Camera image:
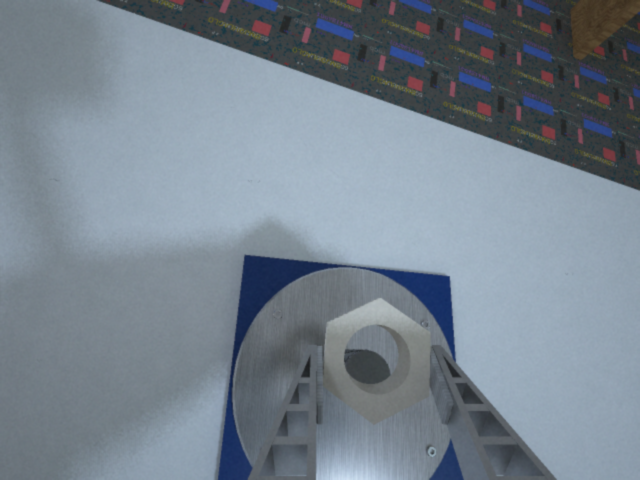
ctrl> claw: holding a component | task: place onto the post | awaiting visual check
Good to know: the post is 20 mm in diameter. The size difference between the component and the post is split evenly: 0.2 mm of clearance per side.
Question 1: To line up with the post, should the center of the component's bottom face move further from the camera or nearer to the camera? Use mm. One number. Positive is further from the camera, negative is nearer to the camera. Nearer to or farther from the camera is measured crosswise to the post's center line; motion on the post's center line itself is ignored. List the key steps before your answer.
Leading end at [369, 353], post at [367, 377]
Gap along the axis ≈ 10.5 mm
Pushed straight on, it lands at [359, 353]
Its miss has a component of 10.2 px nearer to the camera
Scale that way ≈ 2.51 px/mm
Offset = 10.2 / 2.51 = 4.1 mm
Answer: 4.1

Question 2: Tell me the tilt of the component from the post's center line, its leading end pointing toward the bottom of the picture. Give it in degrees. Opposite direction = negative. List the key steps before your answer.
Leading end at [369, 353]
10 mm back along its center line: [373, 356]
If it were straight, that would be at [380, 353]
The difference has a component of 3.4 px toward the bottom of the picture
At about 3.22 px/mm, that's 3.4 / 3.22 = 1.1 mm
Its back end leans asin(1.1 / 10) = 6° that way, so its leading end points toward the top of the picture
Answer: -6

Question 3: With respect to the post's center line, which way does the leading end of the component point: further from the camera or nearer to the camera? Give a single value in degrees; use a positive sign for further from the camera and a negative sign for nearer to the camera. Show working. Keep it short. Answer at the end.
If it were straight, the component would be seen about 21° from end-on
It's seen about 9° from end-on
Its back end leans 21 - 9 = 12° nearer to the camera, so its leading end points further from the camera
Answer: 12
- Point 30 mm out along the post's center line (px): [404, 384]
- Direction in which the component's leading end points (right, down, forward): [0.00, 0.22, 0.97]
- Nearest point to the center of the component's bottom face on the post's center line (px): [378, 379]
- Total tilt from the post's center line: 14 degrees
